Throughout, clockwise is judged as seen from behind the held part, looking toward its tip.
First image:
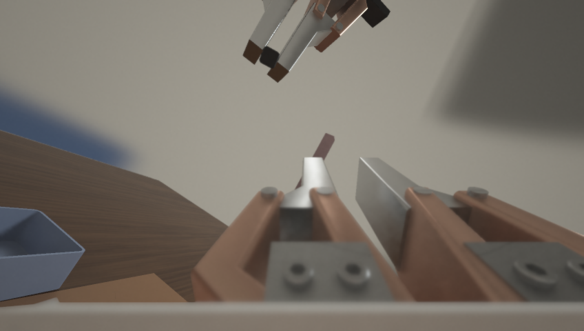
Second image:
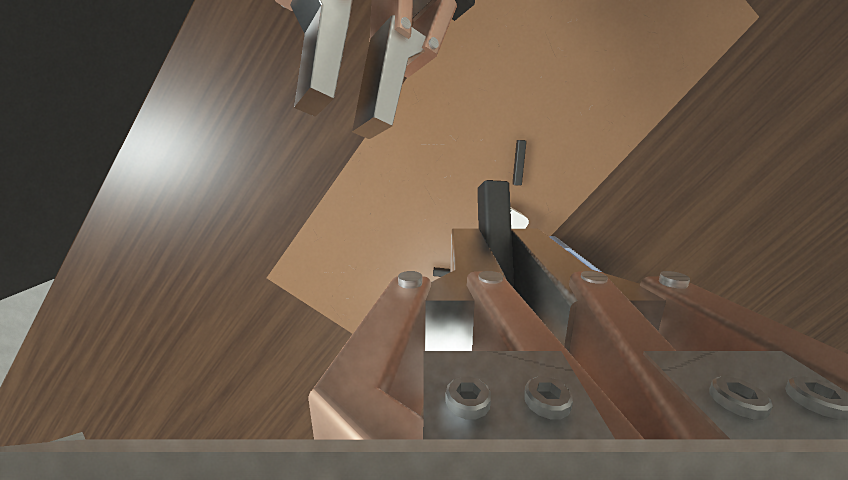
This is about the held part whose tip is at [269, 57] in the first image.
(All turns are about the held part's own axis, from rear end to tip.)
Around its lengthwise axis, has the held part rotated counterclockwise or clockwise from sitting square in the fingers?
clockwise

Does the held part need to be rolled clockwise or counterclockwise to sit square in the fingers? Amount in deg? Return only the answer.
counterclockwise, 10°
